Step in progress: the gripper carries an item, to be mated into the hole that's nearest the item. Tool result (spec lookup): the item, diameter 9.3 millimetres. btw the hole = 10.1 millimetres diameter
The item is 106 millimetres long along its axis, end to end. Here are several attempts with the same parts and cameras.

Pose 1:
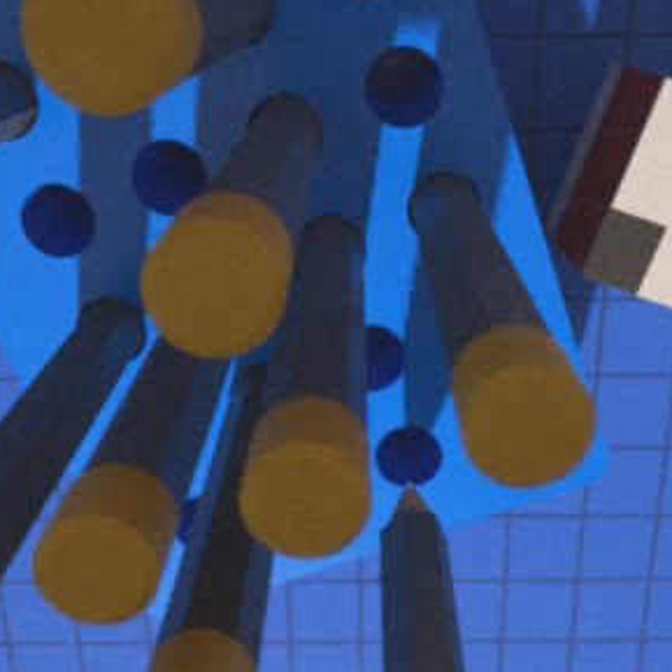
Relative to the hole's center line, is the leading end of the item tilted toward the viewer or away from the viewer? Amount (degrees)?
Toward, 3°
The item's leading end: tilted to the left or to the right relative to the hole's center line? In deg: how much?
Right, 1°
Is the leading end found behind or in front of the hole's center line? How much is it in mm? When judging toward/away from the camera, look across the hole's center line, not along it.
Behind, 3.7 mm
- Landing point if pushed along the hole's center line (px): [408, 479]
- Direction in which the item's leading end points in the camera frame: [0.00, -0.46, 0.89]
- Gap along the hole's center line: 1.6 mm

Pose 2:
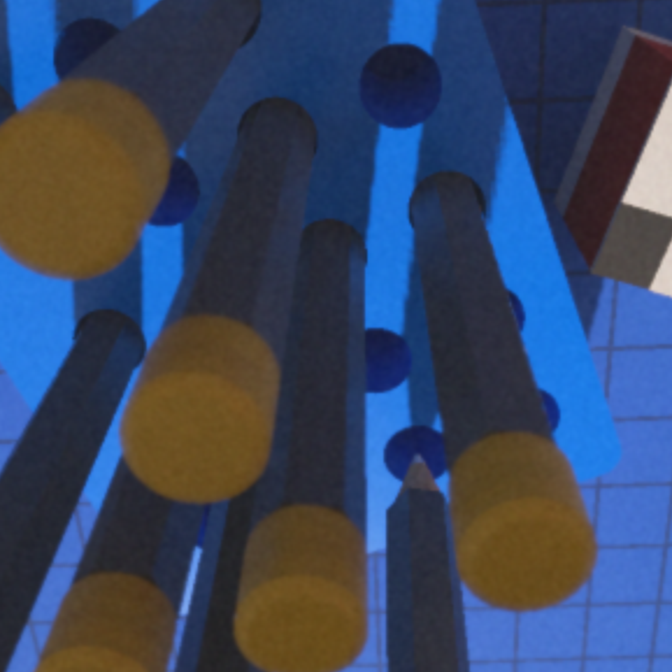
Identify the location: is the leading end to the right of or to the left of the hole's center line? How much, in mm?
0.0 mm
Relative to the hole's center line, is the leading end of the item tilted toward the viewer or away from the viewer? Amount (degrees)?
Toward, 1°
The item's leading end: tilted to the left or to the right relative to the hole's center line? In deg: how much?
Right, 1°
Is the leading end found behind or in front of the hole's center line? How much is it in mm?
Behind, 0.2 mm
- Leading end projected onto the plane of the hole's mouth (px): [417, 456]
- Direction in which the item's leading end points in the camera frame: [0.02, -0.53, 0.85]
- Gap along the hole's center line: 0.2 mm

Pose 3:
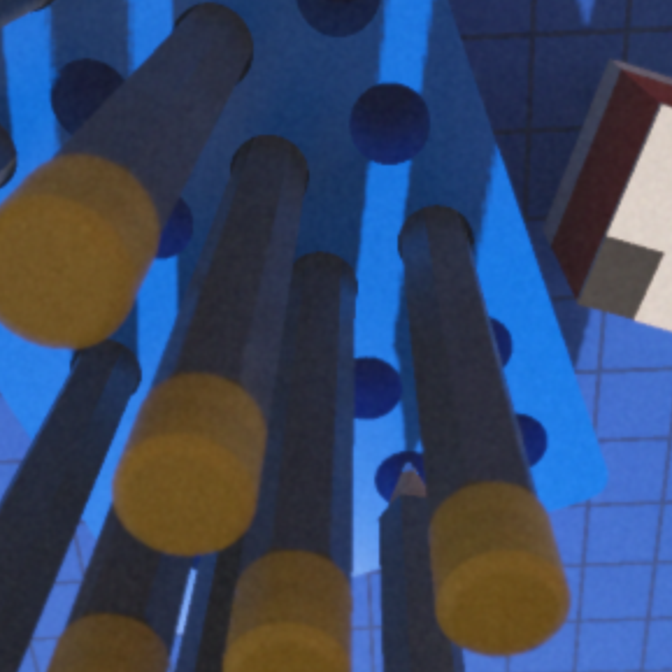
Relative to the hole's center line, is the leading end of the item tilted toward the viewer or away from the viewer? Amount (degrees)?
0°
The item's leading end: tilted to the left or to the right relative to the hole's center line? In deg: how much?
0°
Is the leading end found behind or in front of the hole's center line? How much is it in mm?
In front, 3.0 mm
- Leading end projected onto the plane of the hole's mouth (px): [408, 462]
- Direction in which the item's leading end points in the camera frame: [0.00, -0.51, 0.86]
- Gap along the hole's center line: 0.8 mm

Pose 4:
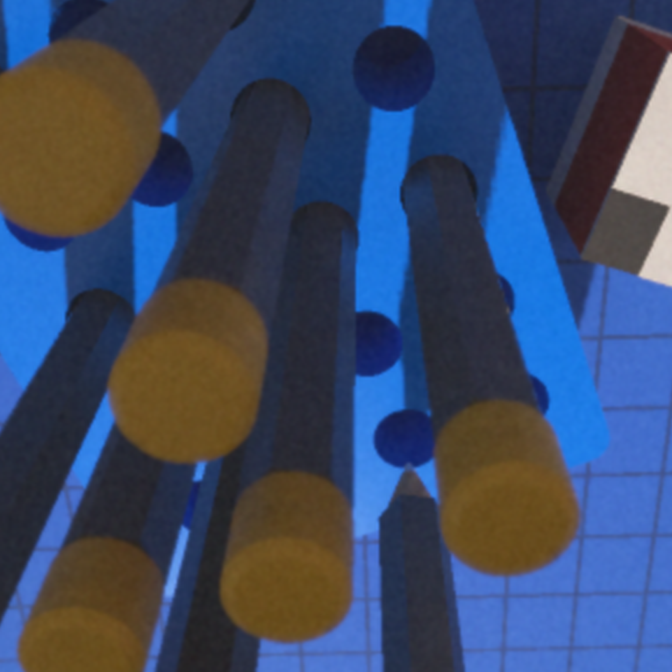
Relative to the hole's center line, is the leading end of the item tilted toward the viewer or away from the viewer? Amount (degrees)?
0°
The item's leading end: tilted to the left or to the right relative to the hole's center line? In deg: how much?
0°
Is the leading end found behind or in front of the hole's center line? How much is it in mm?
Behind, 3.2 mm
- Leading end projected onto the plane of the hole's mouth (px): [407, 458]
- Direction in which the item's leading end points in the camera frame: [0.00, -0.51, 0.86]
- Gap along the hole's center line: 2.0 mm

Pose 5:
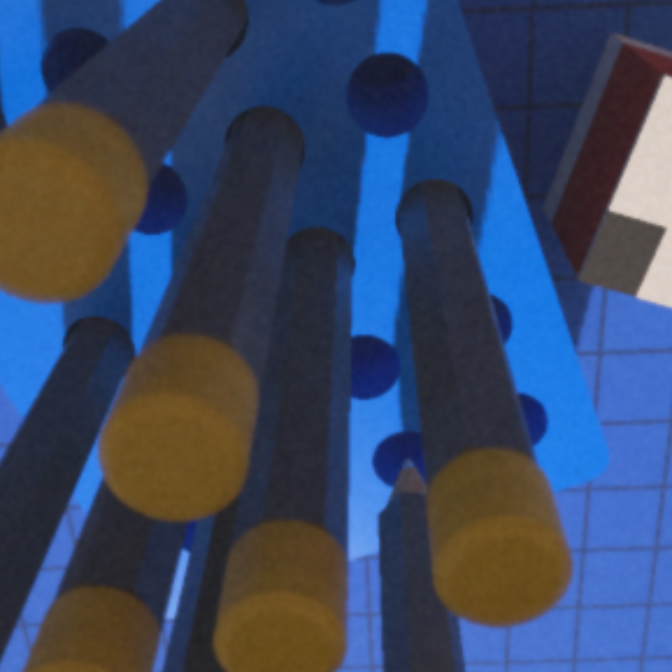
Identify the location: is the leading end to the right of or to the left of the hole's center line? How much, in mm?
Right, 0.2 mm
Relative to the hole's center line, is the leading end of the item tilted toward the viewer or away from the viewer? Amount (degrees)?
0°
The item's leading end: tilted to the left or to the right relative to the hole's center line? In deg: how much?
0°
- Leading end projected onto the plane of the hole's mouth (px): [407, 461]
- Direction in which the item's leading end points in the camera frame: [0.00, -0.52, 0.86]
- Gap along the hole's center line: 0.3 mm

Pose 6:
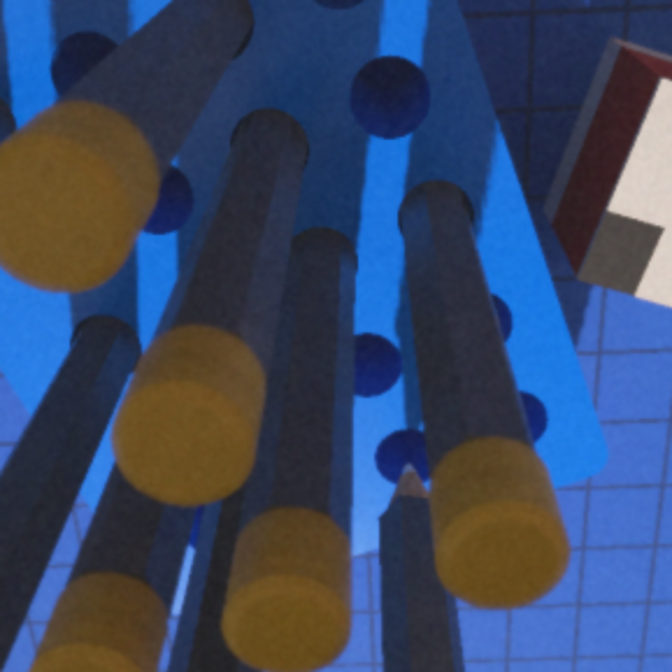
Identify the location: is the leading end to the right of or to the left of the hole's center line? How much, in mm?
Left, 0.1 mm
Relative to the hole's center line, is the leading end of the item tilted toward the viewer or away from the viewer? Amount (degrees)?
0°
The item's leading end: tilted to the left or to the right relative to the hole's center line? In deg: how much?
0°
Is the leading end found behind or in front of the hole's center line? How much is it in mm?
0.0 mm
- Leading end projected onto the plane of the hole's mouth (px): [407, 458]
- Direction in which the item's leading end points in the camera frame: [0.00, -0.51, 0.86]
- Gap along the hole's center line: 2.5 mm

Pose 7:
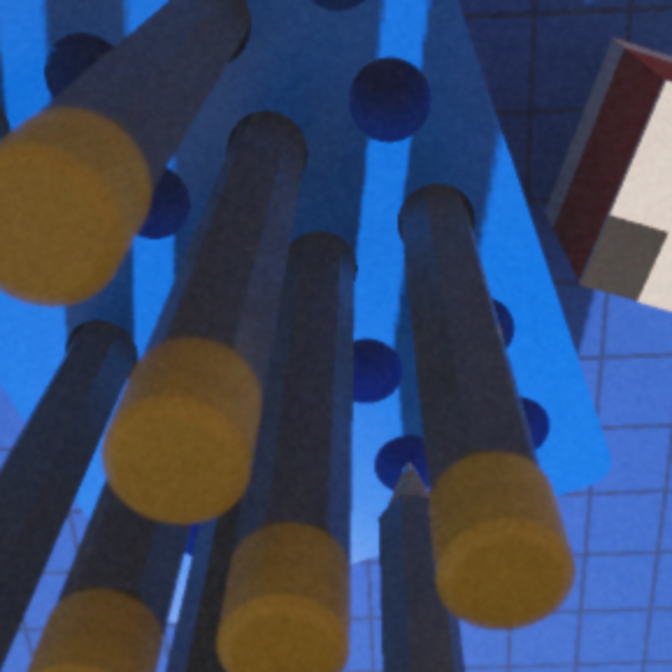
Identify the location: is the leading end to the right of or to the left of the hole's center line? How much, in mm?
0.0 mm
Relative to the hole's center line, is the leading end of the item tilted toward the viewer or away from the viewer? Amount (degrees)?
0°
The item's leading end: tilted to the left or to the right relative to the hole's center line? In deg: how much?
0°
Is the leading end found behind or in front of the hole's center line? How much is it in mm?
0.0 mm
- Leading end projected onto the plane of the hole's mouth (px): [408, 465]
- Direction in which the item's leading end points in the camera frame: [0.00, -0.51, 0.86]
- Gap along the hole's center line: 0.1 mm

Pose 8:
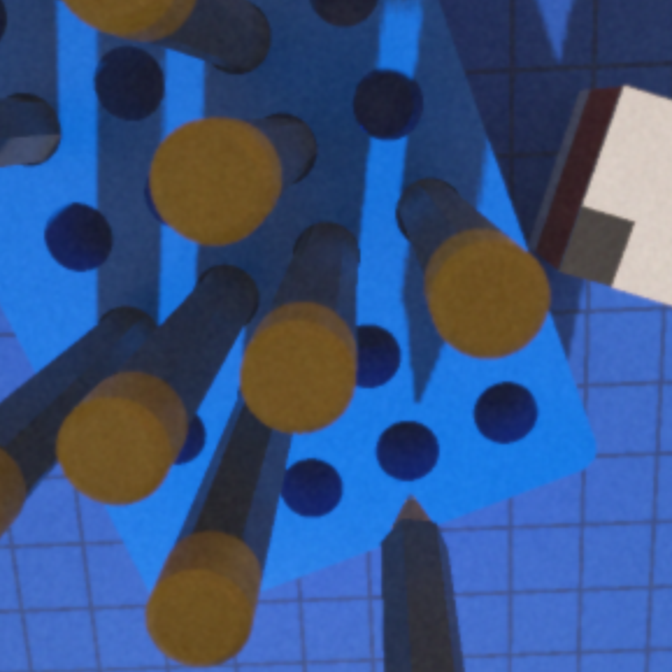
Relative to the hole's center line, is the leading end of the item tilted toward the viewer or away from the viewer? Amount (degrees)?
Toward, 7°
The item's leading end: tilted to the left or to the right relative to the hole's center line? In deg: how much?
Right, 1°
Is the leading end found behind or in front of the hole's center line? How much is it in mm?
Behind, 3.8 mm
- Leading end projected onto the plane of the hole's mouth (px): [407, 474]
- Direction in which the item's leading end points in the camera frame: [0.01, -0.43, 0.90]
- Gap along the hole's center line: 10.3 mm
